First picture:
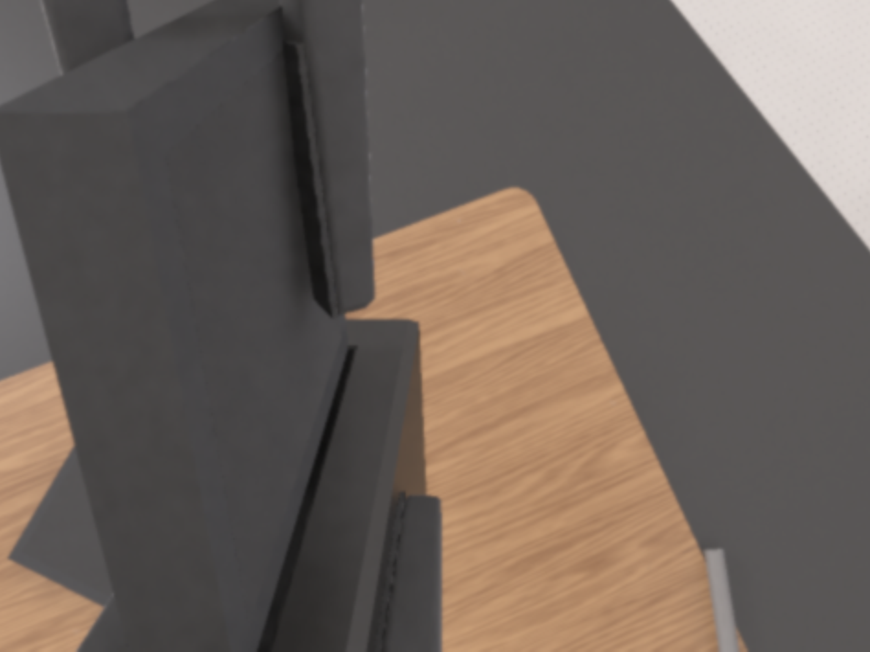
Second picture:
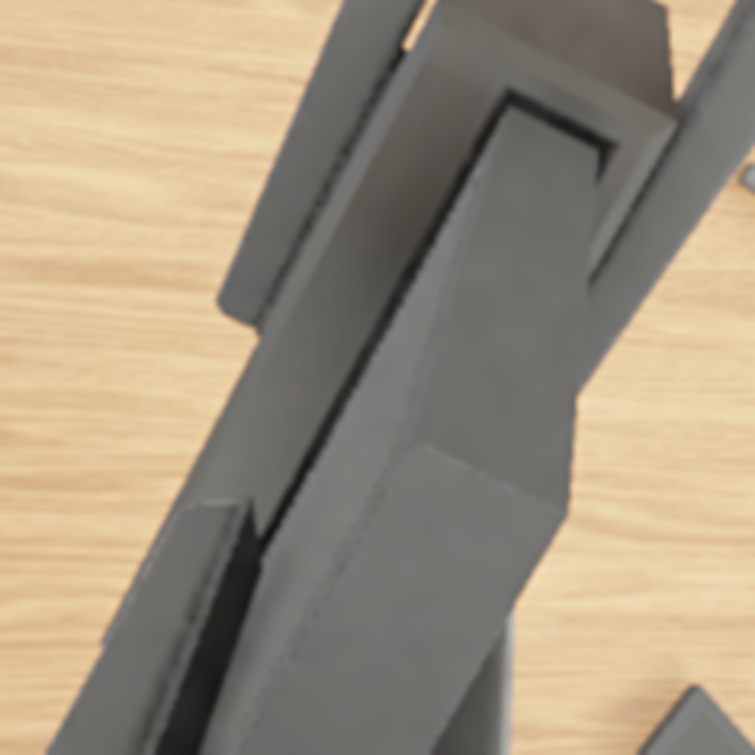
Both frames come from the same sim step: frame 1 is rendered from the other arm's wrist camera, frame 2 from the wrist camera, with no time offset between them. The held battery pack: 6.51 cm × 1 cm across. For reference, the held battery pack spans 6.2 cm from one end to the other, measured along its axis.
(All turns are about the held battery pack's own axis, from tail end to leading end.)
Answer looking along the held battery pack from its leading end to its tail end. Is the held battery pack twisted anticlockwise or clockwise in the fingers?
Anticlockwise
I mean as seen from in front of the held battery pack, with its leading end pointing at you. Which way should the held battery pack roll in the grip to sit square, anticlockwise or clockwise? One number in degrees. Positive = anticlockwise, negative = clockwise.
-30
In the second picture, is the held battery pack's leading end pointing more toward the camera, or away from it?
Away
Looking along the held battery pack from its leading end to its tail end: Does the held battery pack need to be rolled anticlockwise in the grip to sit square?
No
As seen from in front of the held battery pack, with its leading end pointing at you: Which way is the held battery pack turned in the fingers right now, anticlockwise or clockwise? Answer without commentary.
Anticlockwise
